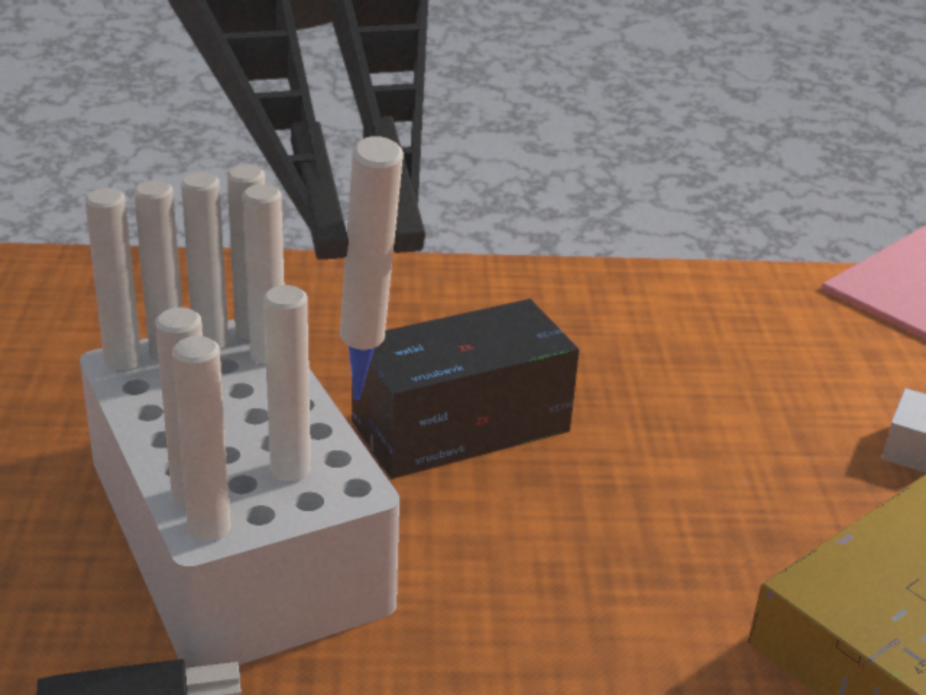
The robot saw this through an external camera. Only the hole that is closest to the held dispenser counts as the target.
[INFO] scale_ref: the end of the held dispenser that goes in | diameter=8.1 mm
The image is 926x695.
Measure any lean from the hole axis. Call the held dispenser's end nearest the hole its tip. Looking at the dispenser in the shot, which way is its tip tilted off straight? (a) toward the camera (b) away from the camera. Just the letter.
b
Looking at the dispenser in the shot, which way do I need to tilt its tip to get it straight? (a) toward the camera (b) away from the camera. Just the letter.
a
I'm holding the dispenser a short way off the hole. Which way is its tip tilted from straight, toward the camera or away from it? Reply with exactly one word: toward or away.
away
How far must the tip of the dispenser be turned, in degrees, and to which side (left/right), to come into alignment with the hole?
3.1 degrees, right
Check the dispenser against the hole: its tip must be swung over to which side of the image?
Right
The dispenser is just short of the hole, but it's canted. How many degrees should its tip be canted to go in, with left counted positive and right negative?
-3.1°
